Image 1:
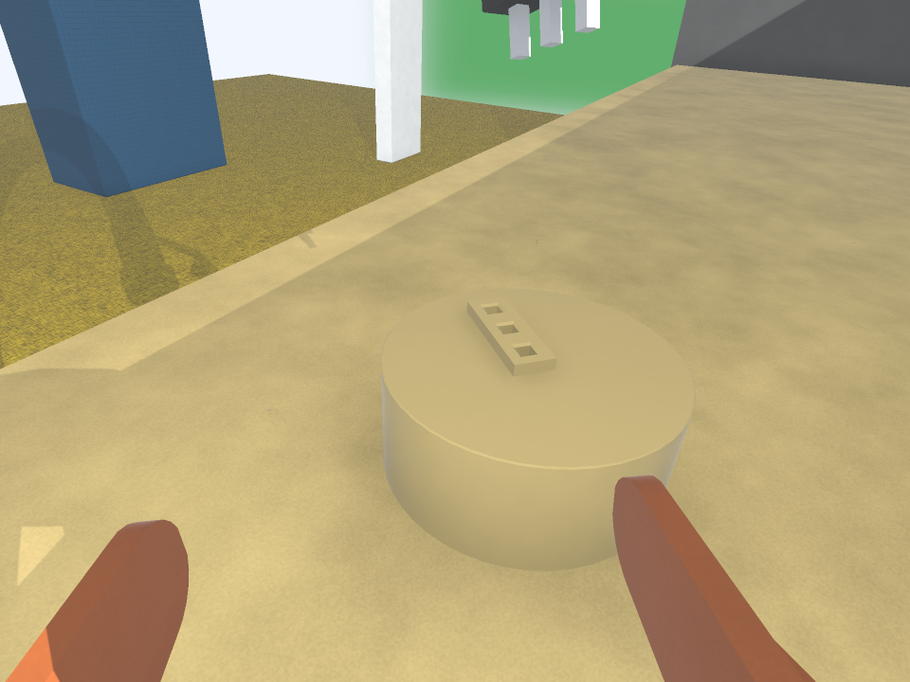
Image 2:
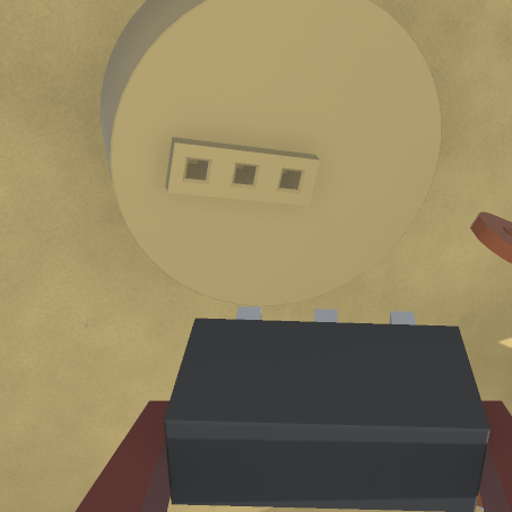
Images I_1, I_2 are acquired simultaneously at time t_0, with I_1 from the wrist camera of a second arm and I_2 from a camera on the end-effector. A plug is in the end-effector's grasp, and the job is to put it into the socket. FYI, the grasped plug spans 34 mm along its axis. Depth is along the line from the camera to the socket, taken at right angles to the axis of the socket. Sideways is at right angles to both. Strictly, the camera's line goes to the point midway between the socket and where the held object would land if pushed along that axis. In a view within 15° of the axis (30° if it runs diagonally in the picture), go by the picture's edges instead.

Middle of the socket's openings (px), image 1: x=508, y=327
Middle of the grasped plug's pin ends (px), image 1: x=551, y=44
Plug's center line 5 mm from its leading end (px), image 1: x=550, y=21
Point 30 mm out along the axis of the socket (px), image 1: x=520, y=230
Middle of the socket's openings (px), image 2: x=245, y=176
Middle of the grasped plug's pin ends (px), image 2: x=325, y=318
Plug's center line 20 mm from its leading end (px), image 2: x=325, y=395
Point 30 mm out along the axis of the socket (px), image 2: x=277, y=229
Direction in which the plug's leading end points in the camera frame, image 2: [0.00, -0.48, 0.88]
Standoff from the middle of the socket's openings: 73.3 mm
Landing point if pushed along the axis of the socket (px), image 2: x=229, y=154
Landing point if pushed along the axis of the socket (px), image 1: x=517, y=317

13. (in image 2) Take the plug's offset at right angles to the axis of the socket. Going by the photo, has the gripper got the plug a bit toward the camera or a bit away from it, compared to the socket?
A bit toward the camera, 7.1 mm.

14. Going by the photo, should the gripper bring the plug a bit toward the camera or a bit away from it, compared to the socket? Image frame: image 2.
A bit away from the camera, 7.1 mm.

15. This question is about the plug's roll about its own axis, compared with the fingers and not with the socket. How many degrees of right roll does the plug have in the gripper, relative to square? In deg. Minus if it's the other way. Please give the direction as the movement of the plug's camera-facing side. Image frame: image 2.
2

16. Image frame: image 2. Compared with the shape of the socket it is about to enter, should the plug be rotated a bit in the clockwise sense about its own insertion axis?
Yes

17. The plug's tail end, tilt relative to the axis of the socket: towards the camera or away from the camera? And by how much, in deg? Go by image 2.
11 degrees towards

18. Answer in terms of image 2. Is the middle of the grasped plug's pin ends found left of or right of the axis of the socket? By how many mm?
0.7 mm left

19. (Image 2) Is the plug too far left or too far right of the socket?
left

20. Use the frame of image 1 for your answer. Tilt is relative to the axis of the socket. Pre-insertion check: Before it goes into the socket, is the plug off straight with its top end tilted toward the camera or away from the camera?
Its top end is tilted 16° away from the camera.

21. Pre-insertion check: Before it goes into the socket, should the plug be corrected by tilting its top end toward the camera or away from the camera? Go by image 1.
Its top end should be tilted 16° toward the camera.
